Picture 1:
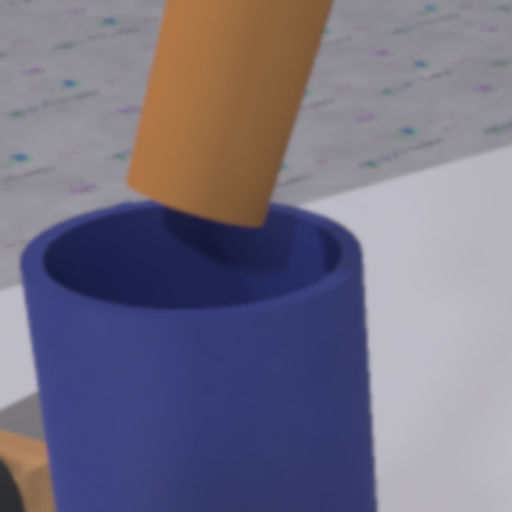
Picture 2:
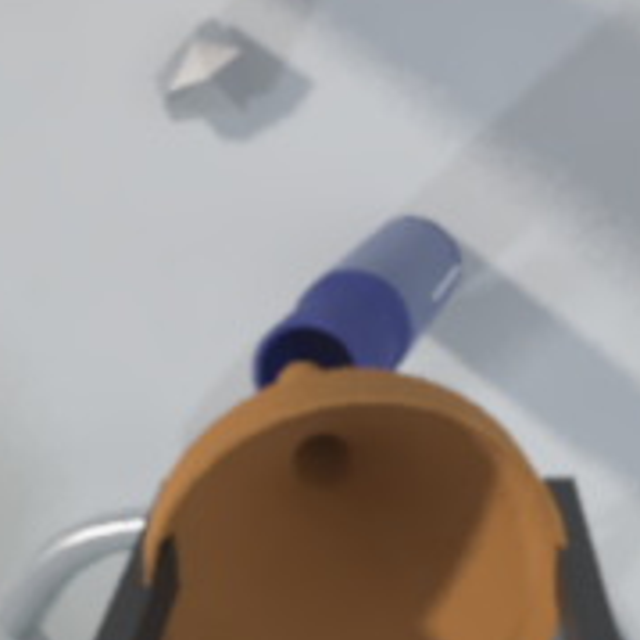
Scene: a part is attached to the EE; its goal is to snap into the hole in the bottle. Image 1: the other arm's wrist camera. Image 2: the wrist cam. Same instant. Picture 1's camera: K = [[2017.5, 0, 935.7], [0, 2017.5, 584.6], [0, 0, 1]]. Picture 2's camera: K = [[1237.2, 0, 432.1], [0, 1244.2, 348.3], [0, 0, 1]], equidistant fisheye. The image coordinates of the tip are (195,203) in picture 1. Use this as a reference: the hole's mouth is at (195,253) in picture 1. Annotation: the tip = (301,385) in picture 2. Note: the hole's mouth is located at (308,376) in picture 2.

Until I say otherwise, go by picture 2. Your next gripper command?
Tilt the part's back end 22° to the left and 3° toward the top of the picture, pivoting on its tip. Then push it straight in.
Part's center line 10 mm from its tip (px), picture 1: (232,67)
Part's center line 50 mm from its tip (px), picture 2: (332,499)
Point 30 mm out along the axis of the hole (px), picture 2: (259,428)
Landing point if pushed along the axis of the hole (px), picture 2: (307,379)
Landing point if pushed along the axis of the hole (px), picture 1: (200,256)
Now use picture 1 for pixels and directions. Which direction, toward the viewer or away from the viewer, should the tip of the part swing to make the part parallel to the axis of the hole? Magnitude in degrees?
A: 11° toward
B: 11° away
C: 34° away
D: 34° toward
B
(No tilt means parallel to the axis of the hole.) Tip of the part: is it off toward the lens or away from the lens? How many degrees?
Toward the lens, 11°
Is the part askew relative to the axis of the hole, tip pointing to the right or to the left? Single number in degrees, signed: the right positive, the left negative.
-20
